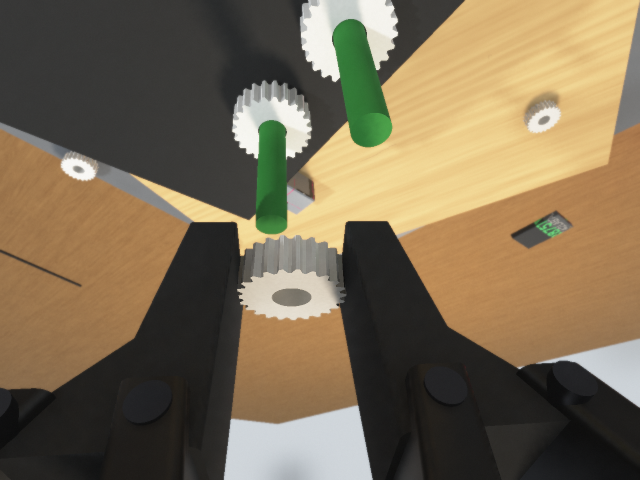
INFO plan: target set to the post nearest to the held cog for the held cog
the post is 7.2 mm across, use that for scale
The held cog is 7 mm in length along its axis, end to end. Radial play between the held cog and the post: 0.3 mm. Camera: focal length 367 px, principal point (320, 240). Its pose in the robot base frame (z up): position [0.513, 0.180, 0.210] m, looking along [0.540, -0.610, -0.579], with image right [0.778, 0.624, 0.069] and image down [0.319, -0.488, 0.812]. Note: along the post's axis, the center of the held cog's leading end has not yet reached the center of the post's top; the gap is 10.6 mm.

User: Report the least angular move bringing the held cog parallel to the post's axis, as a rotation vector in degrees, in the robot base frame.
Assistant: [-1, 2, 0]

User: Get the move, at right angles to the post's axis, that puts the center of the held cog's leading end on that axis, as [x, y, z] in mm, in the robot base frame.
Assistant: [-3.6, -2.4, 0.0]

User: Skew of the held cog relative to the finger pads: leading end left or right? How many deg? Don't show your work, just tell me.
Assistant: right, 2°

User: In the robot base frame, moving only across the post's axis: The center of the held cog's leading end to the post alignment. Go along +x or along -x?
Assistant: -x

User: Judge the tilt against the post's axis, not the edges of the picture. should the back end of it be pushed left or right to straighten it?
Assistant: right

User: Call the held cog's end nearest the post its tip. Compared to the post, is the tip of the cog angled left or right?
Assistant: Right.

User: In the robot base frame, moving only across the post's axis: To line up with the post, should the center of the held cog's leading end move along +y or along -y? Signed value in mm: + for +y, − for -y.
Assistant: -2.4

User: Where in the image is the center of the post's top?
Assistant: (271, 225)

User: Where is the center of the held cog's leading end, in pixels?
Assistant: (292, 265)

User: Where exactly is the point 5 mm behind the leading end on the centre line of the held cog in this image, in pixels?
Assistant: (291, 286)

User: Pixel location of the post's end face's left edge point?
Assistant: (255, 225)

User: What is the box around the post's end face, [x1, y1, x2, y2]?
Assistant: [255, 214, 287, 234]

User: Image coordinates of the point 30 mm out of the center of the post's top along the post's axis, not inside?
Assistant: (270, 360)

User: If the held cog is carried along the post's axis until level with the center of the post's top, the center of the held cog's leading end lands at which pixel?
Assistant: (291, 225)
